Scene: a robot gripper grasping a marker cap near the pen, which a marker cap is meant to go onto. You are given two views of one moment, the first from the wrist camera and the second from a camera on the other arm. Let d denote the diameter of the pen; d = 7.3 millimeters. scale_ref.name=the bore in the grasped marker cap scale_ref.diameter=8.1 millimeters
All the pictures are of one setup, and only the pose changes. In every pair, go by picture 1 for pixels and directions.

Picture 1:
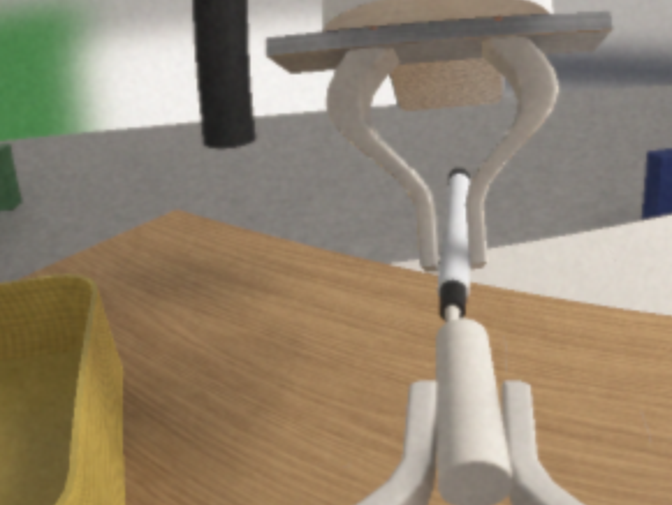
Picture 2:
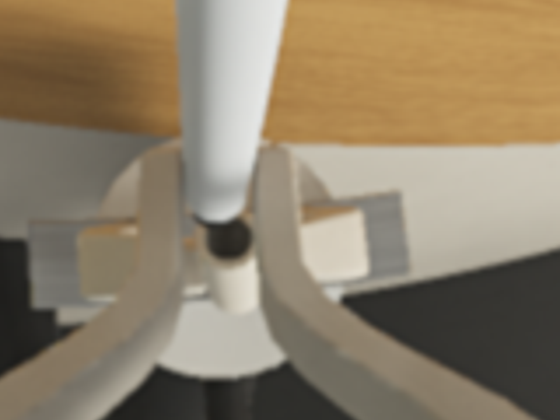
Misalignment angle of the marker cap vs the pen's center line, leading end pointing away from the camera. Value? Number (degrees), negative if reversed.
4

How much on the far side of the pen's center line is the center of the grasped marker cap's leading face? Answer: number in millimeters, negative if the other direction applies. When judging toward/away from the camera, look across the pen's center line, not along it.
-2
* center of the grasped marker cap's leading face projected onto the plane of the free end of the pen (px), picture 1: (462, 320)

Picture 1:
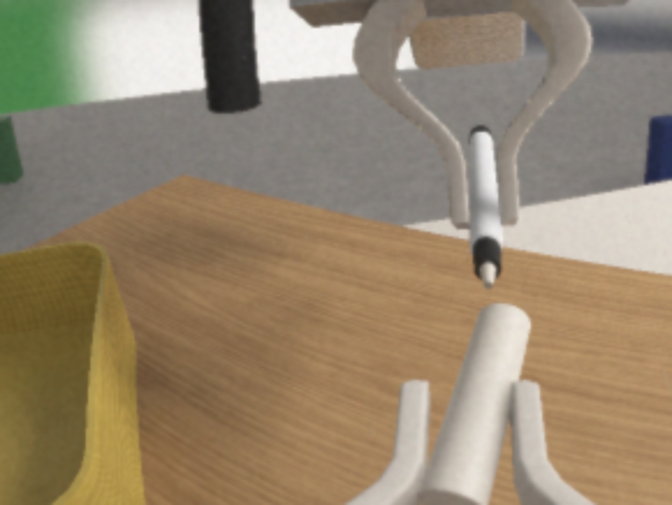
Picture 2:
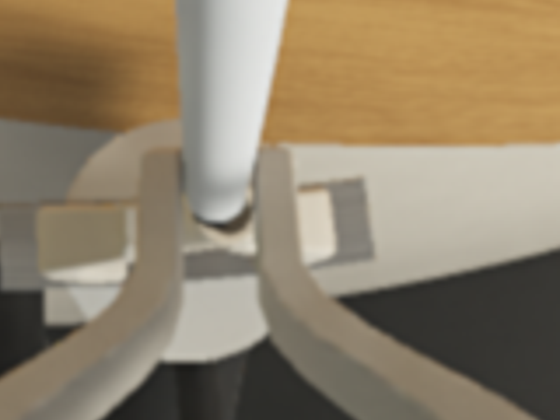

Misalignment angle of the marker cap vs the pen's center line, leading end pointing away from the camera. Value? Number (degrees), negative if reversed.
-9

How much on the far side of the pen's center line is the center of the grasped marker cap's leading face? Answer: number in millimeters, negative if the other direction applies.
3
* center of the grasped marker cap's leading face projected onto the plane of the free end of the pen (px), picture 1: (501, 295)

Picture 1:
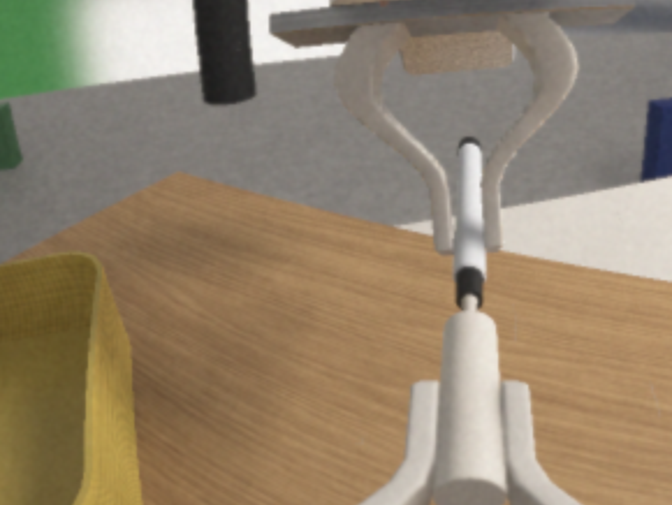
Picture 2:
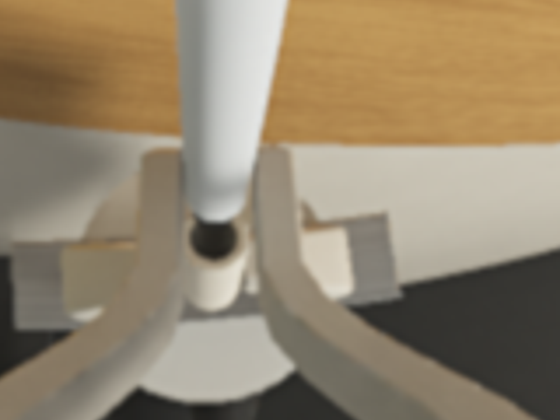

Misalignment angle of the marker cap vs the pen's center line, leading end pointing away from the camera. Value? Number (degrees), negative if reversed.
2

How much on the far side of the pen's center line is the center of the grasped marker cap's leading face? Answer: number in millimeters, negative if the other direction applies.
-2
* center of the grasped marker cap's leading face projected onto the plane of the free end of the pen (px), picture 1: (469, 312)

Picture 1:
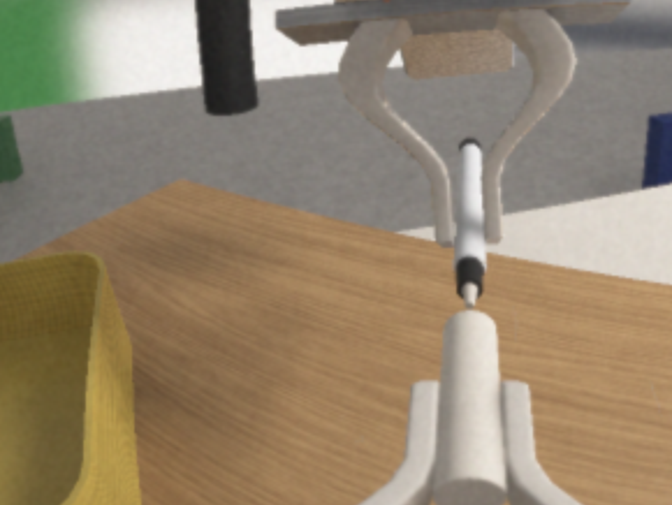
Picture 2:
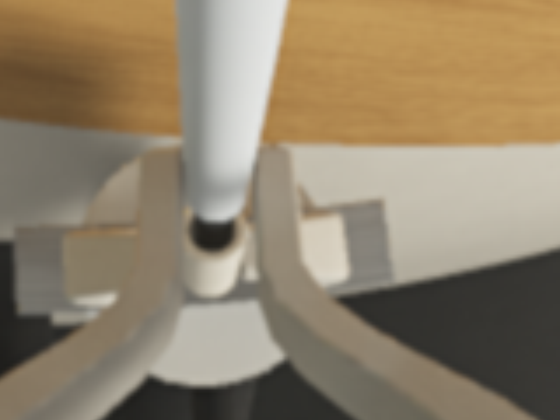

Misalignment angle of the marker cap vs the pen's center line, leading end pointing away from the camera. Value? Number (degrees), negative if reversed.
0

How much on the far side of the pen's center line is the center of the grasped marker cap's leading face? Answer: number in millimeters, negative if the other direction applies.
0
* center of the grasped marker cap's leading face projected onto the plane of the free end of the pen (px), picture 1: (469, 305)
